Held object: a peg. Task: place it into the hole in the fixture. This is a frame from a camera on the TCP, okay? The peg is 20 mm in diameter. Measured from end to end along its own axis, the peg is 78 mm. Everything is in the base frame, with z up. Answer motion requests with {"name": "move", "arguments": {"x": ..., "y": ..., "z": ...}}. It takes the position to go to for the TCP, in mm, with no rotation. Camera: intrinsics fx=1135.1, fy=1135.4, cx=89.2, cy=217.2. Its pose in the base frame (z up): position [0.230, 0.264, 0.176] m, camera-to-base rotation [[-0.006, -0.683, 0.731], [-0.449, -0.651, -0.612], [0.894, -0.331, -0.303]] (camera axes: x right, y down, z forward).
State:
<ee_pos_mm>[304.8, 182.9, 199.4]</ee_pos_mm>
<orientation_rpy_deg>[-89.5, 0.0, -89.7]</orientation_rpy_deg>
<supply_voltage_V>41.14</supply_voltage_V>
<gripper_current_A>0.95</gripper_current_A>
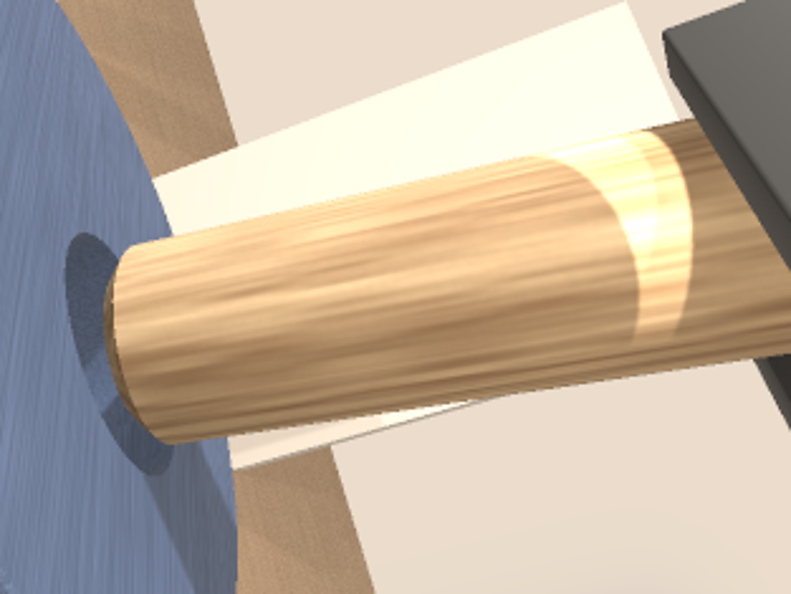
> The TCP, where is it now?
[304.8, 182.9, 199.4]

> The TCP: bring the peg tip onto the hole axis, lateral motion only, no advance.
{"name": "move", "arguments": {"x": 304.0, "y": 183.8, "z": 199.4}}
